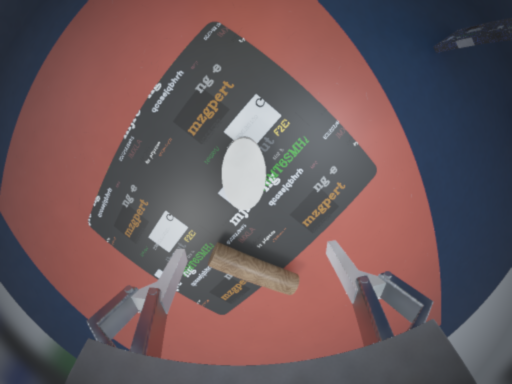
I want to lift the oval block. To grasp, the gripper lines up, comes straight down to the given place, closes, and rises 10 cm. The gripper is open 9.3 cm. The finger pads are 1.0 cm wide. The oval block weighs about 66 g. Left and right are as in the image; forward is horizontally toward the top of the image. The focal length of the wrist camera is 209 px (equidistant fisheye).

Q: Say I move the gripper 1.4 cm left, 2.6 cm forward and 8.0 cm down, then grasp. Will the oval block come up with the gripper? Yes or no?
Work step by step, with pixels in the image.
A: Open fingertips: (191, 183) and (288, 177)
Their height above the table: 3.5 cm
Way in: clear.
Between the pads: nothing. They close 0.3 cm short of it.
Answer: No

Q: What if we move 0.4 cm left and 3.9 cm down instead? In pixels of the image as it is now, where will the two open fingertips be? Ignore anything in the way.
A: (193, 227) and (306, 221)

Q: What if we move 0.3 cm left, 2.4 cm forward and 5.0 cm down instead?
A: (195, 194) and (307, 188)

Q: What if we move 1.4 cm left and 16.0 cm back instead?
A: (203, 360) and (285, 358)

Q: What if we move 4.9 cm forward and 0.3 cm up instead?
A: (172, 185) and (339, 176)

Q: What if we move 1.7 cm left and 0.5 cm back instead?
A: (163, 259) and (300, 255)

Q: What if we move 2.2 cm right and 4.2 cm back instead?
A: (223, 299) and (342, 288)

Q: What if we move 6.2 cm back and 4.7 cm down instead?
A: (208, 277) and (301, 272)

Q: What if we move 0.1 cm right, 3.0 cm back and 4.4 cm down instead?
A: (204, 253) and (307, 247)
